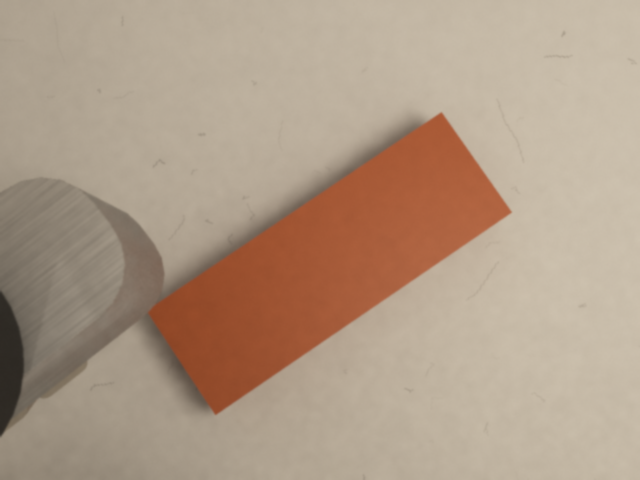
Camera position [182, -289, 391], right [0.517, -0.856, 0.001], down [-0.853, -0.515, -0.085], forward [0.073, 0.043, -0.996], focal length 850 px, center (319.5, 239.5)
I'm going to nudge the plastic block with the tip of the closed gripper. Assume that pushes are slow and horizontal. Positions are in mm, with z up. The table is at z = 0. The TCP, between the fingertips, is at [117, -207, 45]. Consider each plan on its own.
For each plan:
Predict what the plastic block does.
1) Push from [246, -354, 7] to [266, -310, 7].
It slides, and turns counterclockwise by about 20° (seen from above).
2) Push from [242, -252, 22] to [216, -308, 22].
It slides, and turns clockwise by about 35° (seen from above).
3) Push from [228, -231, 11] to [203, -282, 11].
It slides along with almost no turn.
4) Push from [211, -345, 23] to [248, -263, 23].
It slides, and turns counterclockwise by about 45° (seen from above).
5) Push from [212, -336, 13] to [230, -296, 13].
It slides, and turns counterclockwise by about 20° (seen from above).
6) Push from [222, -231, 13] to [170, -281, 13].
It slides, and turns counterclockwise by about 35° (seen from above).
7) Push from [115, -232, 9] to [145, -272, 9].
It slides, and turns counterclockwise by about 10° (seen from above).
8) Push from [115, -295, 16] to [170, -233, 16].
It slides, and turns clockwise by about 40° (seen from above).
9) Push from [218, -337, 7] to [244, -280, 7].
It slides, and turns counterclockwise by about 35° (seen from above).
